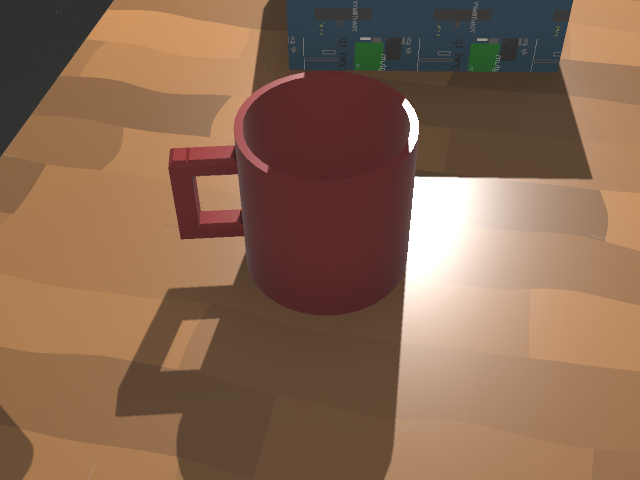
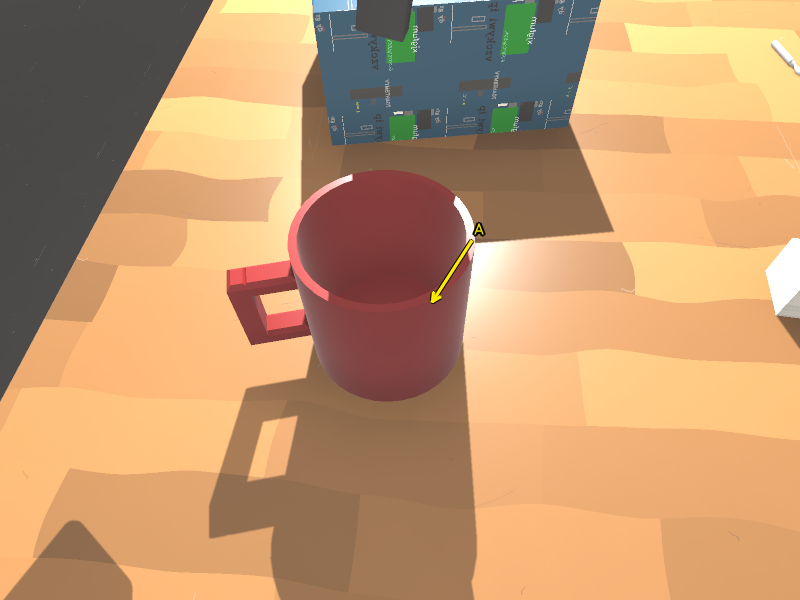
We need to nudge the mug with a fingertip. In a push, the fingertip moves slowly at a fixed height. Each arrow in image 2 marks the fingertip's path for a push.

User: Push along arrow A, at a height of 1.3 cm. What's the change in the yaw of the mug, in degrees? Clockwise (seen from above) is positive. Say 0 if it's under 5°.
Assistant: 19
